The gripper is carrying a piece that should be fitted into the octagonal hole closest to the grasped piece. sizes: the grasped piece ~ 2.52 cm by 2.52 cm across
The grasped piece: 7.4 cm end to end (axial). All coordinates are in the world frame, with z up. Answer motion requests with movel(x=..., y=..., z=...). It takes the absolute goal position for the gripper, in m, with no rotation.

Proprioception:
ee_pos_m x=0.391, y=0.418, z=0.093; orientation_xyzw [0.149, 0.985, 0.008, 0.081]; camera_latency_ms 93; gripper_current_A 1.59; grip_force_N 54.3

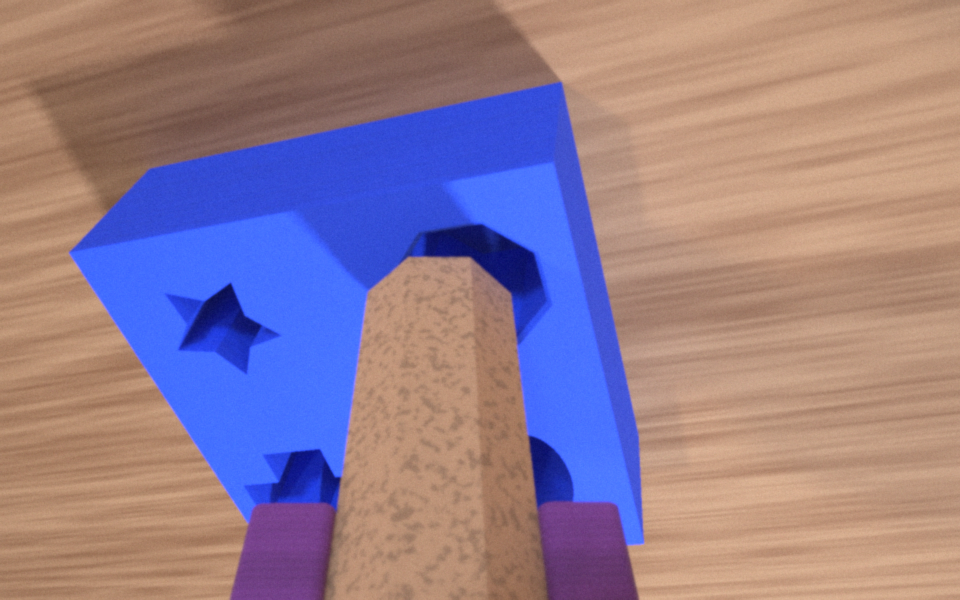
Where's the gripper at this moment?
x=0.391, y=0.418, z=0.093
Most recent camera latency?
93 ms
